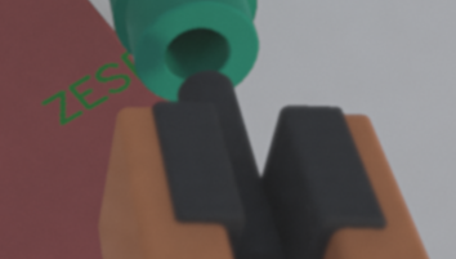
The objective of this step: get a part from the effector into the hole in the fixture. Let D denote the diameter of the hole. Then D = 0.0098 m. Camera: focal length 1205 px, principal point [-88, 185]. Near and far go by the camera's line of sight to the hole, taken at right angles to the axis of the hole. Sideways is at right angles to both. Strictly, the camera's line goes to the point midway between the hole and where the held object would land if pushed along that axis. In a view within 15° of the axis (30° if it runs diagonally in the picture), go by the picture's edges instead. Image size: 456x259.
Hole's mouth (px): [196, 55]
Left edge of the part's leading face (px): [177, 100]
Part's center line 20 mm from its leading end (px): [229, 182]
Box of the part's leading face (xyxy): [177, 70, 234, 115]
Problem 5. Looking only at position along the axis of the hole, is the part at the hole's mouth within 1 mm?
No
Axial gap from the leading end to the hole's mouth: 9.7 mm
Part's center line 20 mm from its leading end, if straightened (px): [229, 182]
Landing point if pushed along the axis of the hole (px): [195, 55]
